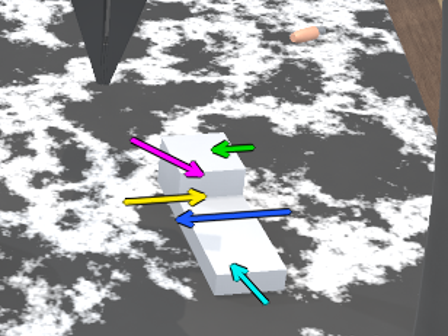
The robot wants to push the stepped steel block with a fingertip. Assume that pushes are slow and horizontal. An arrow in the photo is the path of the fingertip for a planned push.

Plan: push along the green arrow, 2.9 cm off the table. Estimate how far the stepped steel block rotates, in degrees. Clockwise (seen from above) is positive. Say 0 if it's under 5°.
-10
